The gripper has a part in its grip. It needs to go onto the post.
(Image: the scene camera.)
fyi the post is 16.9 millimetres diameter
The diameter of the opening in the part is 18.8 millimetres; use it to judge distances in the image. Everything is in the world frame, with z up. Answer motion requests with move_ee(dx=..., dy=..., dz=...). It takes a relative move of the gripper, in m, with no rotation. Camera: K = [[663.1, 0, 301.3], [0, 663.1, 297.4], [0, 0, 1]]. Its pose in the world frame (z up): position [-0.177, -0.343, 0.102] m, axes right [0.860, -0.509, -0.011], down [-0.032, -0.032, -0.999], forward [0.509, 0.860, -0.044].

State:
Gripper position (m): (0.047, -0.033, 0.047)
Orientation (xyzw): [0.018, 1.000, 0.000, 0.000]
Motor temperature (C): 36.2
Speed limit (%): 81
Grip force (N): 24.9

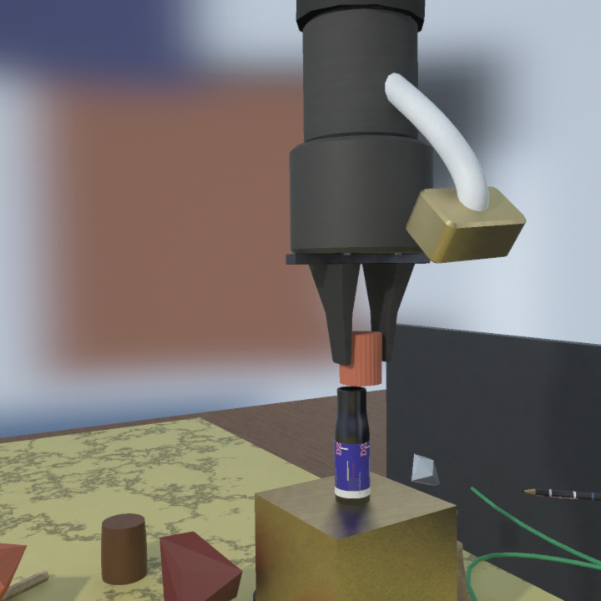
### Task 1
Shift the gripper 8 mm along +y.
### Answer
move_ee(dx=0.000, dy=0.008, dz=0.000)
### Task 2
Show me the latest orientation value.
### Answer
[0.018, 1.000, 0.000, 0.000]
